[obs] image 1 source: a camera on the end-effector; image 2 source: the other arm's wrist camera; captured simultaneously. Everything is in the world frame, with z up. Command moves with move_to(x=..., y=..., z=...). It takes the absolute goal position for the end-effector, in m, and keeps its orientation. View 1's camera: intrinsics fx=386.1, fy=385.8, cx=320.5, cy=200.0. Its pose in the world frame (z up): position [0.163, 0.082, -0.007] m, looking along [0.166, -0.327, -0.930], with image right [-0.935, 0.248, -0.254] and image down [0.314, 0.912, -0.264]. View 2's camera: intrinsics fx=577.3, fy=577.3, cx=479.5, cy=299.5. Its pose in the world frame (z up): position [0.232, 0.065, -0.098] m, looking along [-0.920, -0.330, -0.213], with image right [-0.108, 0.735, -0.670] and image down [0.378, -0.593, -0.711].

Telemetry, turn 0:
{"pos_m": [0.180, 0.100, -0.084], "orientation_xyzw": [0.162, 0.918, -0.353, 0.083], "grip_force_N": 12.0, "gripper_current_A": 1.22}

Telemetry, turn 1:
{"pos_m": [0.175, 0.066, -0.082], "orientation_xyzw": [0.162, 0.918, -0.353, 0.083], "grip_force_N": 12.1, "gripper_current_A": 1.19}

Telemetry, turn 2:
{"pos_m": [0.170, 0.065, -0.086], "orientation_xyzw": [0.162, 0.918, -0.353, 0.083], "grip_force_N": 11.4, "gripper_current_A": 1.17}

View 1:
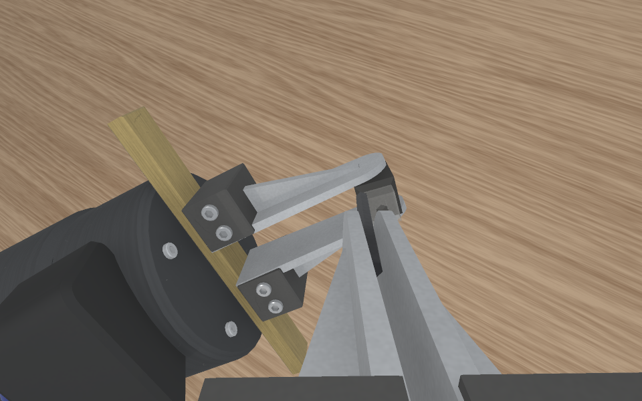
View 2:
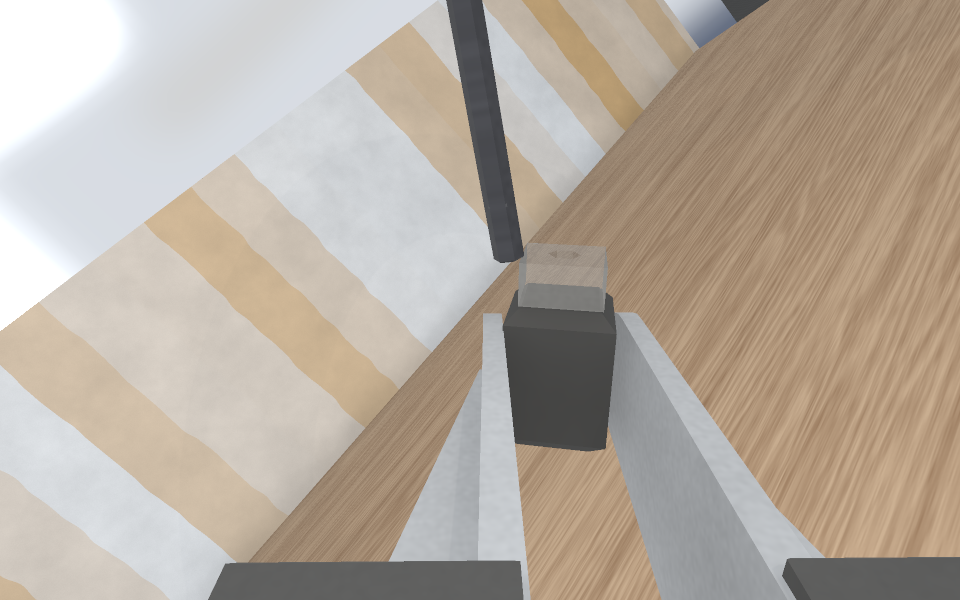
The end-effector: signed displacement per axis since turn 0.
[-0.010, -0.035, -0.002]
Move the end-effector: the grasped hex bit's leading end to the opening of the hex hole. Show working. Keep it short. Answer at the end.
Now at [0.170, 0.065, -0.086]
Move by [-0.004, 0.004, -0.005]
x: 0.170 - 0.004 = 0.166
y: 0.065 + 0.004 = 0.069
z: -0.086 - 0.005 = -0.091
So: move_to(x=0.166, y=0.069, z=-0.091)
